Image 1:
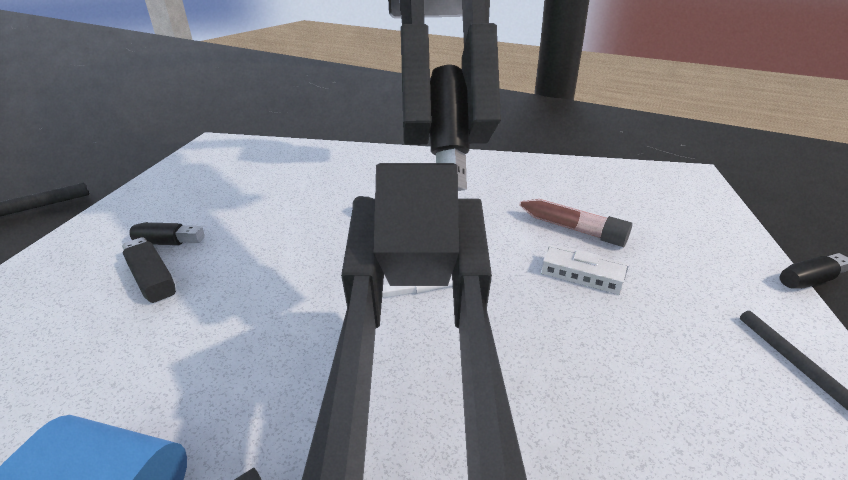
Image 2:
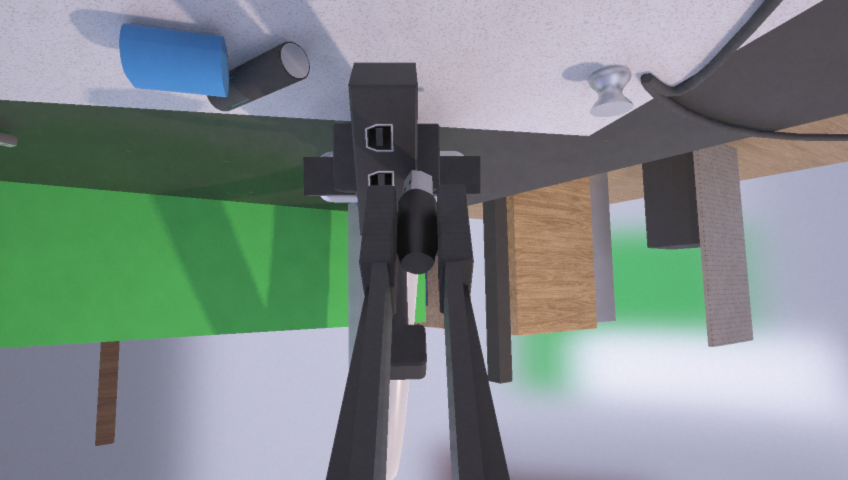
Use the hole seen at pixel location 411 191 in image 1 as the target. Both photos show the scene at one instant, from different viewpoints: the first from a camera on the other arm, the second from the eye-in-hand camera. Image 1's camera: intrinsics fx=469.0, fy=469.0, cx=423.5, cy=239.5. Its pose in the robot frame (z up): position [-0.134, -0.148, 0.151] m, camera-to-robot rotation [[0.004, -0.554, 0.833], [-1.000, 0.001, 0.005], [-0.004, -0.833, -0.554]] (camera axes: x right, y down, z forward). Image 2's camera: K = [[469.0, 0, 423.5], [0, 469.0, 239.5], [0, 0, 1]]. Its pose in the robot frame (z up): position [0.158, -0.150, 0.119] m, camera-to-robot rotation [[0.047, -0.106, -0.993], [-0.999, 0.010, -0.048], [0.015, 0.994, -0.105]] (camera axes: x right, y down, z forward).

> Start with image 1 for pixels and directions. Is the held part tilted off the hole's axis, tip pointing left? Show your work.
Tip at (451, 189)
30 mm back along its center line: (448, 97)
If it were straight, that would be at (450, 104)
The difference has a component of 2.5 px left
At about 3.05 px/mm, that's 2.5 / 3.05 = 0.8 mm
Its rear end leans asin(0.8 / 30) = 2° that way, so its tip points right
Answer: no

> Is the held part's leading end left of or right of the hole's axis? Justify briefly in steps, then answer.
Tip at (451, 189), hole at (411, 191)
Gap along the axis ≈ 1.5 mm
Pushed straight in, it lands at (451, 194)
Its miss has a component of 39.5 px right
Scale that way ≈ 3.18 px/mm
Offset = 39.5 / 3.18 = 12.4 mm
Answer: right

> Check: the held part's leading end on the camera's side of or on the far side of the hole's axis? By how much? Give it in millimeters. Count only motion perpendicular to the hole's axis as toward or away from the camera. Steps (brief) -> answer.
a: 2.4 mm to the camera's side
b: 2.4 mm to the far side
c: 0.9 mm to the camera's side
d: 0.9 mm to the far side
Image 1: tip at (451, 189), hole at (411, 191)
Image 2: tip at (417, 179), hole at (381, 183)
Let g be the gap along the axis, d the offset away from image 1's camera, and s the offset to the right in image 1
s ≈ 12.4 mm
In image 1 it looks 0.8 mm out along the axis: 0.94 g - 0.34 d + 0.02 s = 0.8
In image 2 it looks -2.1 mm out along the axis: 0.49 g - 0.87 d - 0.06 s = -2.1
Solving: g = 1.4 mm, d = 2.4 mm
Answer: b

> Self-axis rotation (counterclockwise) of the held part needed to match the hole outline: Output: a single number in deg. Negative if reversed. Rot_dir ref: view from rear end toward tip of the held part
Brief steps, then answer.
Across its tip, its midline runs from (441, 190) to (461, 188)
Matched to the hole, that would run from (439, 189) to (462, 189)
So it's rolled about 30° clockwise
Answer: +30

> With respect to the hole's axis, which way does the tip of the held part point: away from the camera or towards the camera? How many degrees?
away, 9°

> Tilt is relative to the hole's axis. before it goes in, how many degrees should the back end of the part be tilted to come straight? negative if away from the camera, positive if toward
-9°
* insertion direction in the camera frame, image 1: [0.00, 0.97, -0.24]
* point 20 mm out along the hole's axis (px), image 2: (379, 214)
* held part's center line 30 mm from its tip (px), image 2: (417, 241)
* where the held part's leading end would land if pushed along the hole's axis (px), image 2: (416, 177)
